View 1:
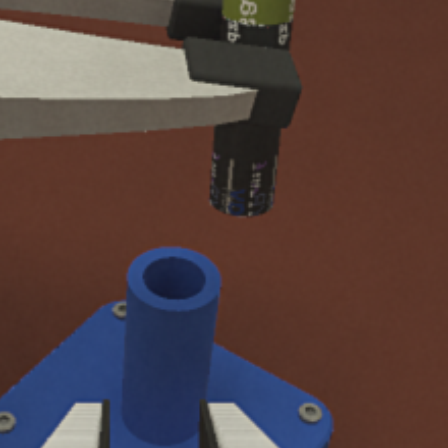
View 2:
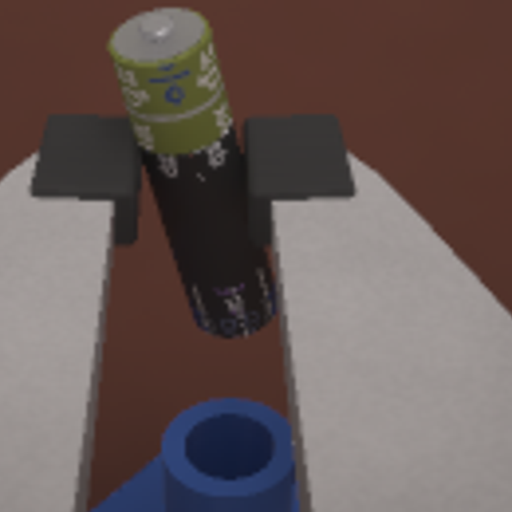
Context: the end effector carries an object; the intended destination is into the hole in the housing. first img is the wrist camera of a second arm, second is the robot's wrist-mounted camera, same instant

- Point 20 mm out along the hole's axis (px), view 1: (182, 187)
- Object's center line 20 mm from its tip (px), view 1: (251, 88)

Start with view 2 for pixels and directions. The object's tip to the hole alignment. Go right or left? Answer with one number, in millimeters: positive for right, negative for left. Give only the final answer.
0

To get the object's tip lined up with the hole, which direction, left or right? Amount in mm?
0 mm
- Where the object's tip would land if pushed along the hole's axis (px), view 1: (230, 280)

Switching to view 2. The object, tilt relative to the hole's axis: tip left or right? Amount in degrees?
10.9° right

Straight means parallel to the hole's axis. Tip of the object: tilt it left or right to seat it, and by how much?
Left by 10.9°
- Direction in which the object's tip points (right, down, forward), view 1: [-0.02, 0.88, 0.47]
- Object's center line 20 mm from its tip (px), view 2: (204, 198)
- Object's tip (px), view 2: (236, 308)
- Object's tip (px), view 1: (240, 203)
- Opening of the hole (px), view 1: (174, 277)
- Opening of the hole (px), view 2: (229, 446)
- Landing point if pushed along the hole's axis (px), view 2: (234, 389)
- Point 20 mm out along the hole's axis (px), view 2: (231, 353)

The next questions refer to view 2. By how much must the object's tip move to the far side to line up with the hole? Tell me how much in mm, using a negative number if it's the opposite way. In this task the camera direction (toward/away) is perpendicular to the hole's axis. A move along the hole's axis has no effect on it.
-10

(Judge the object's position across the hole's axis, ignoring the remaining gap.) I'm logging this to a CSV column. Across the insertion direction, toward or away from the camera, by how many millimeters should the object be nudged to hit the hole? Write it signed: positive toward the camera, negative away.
10

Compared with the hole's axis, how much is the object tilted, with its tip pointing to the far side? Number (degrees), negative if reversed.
0.6

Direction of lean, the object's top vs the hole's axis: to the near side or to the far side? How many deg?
0.6° to the near side
